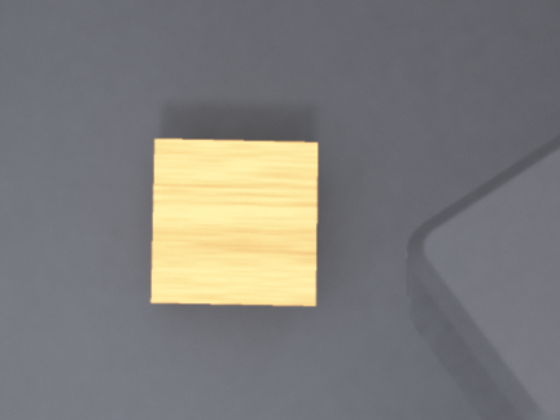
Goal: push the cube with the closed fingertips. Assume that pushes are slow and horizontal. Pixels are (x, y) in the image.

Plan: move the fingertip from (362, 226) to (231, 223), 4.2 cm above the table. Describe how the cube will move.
It slides along with almost no turn.
